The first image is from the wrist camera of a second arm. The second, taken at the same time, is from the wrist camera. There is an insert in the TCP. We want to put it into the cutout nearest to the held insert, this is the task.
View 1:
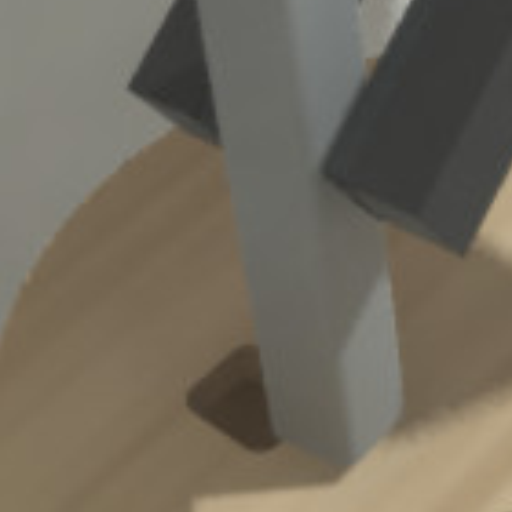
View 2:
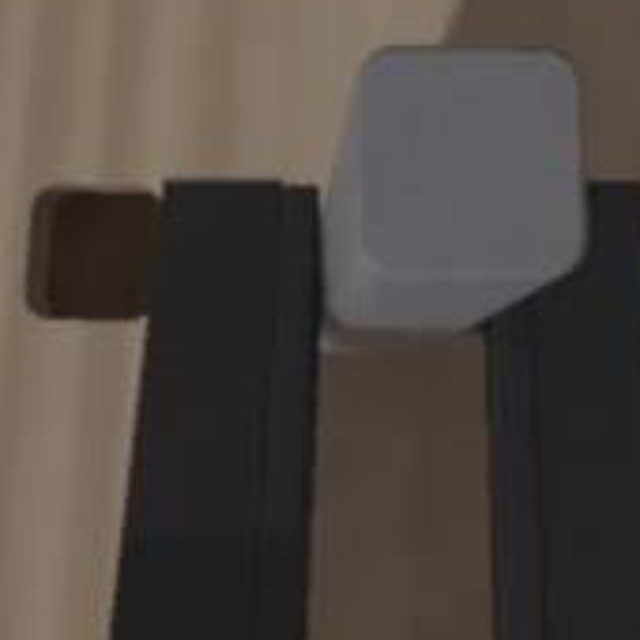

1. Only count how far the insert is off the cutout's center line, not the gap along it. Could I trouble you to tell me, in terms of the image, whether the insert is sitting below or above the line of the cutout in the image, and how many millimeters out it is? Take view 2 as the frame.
Below, 2 mm
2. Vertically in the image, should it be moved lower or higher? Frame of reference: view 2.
Higher
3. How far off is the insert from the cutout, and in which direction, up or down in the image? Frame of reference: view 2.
2 mm down
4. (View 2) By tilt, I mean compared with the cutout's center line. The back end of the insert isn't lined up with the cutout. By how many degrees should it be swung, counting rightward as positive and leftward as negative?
-11°
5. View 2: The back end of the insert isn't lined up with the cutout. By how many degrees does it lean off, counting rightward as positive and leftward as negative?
+11°
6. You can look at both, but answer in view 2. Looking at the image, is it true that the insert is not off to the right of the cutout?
Yes
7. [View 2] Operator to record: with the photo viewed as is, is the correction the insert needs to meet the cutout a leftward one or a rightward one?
Rightward
